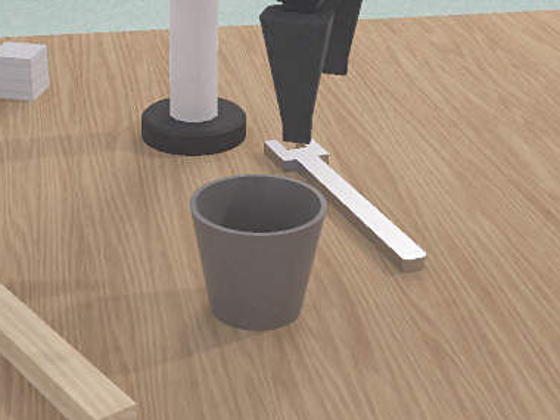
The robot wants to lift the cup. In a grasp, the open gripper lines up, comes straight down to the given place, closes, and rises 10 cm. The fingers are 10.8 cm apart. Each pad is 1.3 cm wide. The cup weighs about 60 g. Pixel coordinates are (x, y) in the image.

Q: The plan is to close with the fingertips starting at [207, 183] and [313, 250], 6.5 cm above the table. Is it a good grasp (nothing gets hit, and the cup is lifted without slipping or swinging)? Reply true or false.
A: true
